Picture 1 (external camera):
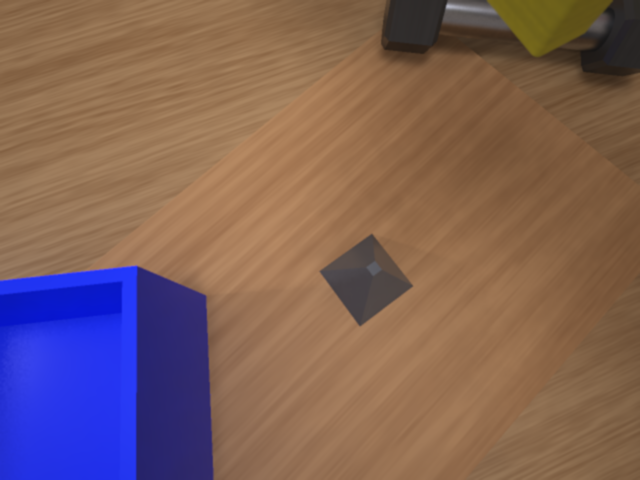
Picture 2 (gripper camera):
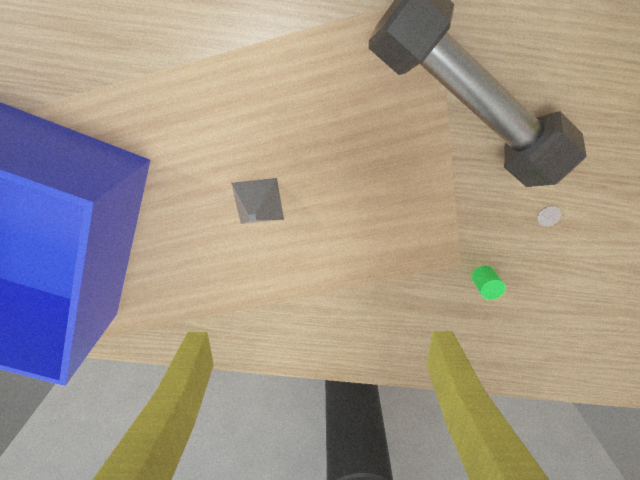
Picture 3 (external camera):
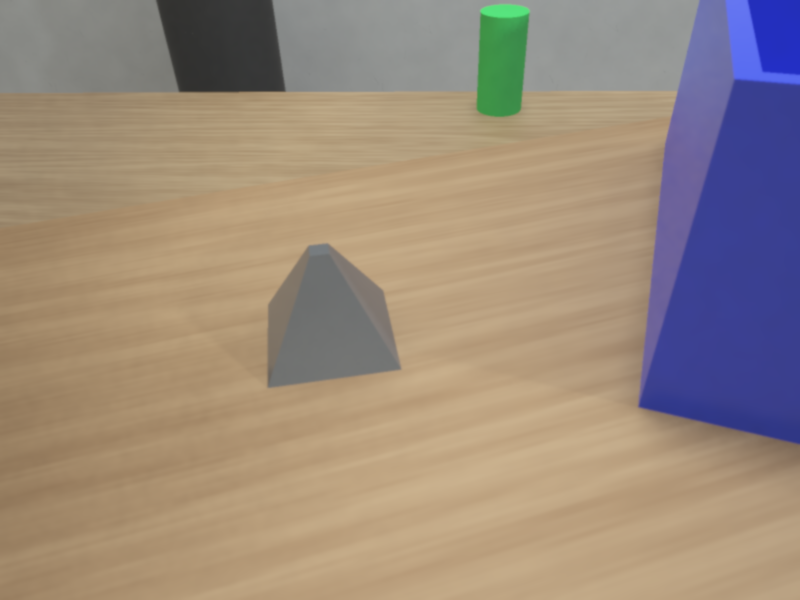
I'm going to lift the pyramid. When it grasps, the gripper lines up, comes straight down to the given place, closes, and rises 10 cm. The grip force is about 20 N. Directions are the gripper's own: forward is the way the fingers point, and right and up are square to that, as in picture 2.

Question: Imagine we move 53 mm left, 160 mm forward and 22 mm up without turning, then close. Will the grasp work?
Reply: No

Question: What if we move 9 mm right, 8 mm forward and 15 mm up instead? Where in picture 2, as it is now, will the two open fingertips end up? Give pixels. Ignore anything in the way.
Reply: (232, 310) and (451, 309)

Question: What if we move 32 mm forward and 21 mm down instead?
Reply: (232, 333) and (407, 332)

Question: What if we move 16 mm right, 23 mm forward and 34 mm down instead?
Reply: (262, 365) and (439, 365)

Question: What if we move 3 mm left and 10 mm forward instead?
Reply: (209, 333) and (416, 332)
